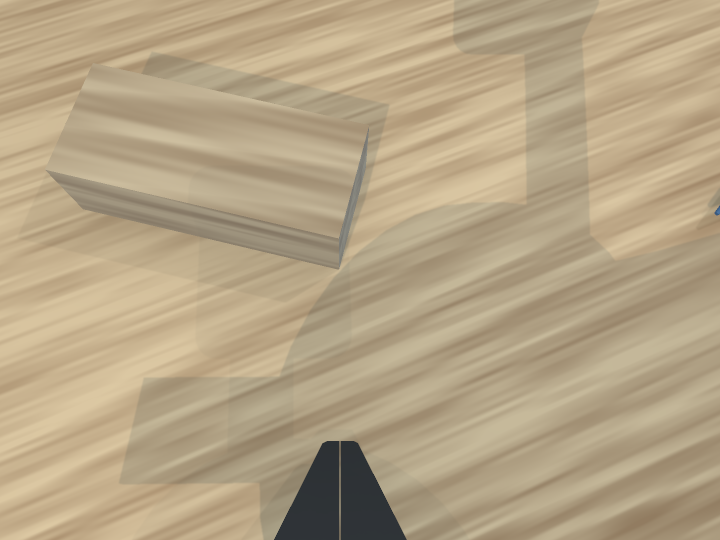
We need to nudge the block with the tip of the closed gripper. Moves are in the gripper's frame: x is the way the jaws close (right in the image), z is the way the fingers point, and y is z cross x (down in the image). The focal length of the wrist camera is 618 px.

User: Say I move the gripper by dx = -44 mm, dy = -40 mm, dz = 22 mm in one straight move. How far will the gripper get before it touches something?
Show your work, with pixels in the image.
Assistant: Path of the gripper's tip: (340, 447) to (141, 236)
Height above the table: 9 mm to 19 mm
Nothing is in the way.
Answer: All the way

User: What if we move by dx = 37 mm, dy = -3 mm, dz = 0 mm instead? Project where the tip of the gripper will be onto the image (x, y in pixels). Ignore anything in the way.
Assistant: (511, 432)

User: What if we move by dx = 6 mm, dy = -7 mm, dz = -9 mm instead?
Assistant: (369, 448)

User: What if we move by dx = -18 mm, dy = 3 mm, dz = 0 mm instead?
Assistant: (258, 458)

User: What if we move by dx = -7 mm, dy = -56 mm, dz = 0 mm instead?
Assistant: (300, 194)

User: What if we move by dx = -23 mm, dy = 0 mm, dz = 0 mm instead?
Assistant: (235, 448)
